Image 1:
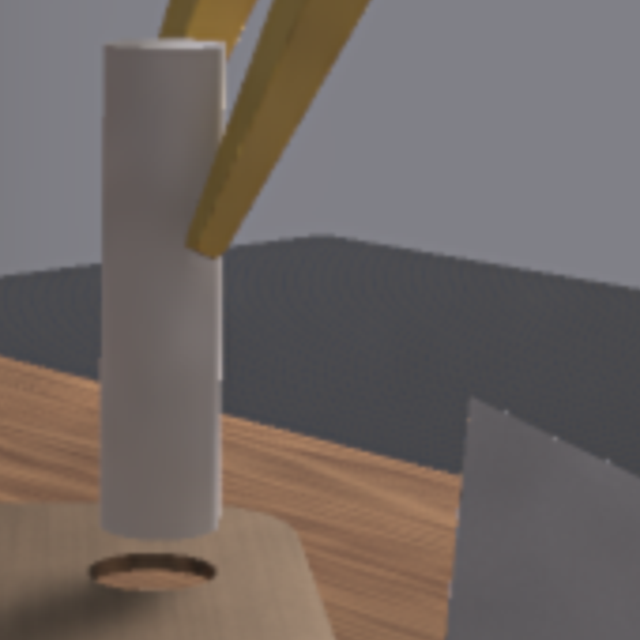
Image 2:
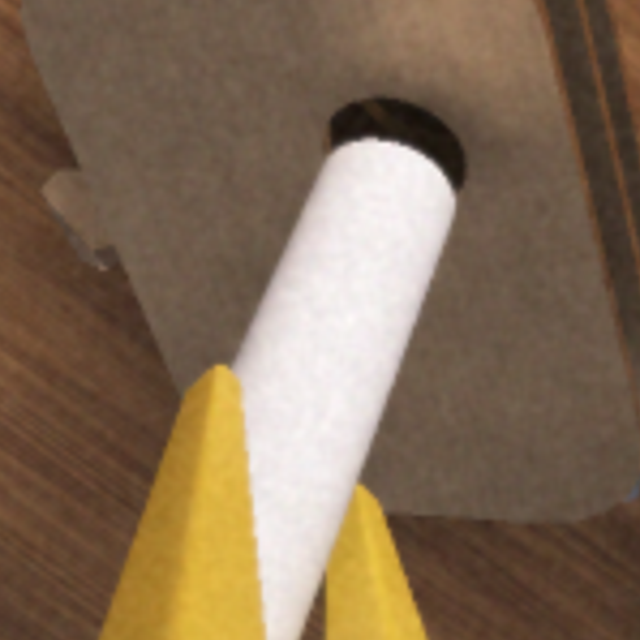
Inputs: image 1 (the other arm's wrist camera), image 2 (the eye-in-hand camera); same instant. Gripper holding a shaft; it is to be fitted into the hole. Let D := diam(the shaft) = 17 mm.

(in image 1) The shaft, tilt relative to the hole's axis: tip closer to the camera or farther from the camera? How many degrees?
0 degrees
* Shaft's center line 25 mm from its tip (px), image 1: [161, 350]
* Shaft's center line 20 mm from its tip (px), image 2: [339, 308]
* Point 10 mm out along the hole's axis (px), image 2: [372, 208]
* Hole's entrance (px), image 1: [152, 571]
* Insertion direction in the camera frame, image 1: [-0.01, 0.99, 0.12]
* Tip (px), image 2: [386, 194]
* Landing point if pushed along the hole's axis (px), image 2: [401, 158]
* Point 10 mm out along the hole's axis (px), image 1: [153, 502]
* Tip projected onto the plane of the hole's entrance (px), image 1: [158, 571]
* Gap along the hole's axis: 0.7 cm
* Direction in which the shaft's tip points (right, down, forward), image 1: [-0.01, 0.99, 0.12]
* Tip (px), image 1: [159, 523]
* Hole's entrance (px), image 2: [394, 156]
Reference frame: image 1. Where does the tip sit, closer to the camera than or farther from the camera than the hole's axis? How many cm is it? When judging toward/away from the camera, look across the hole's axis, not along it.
0.0 cm
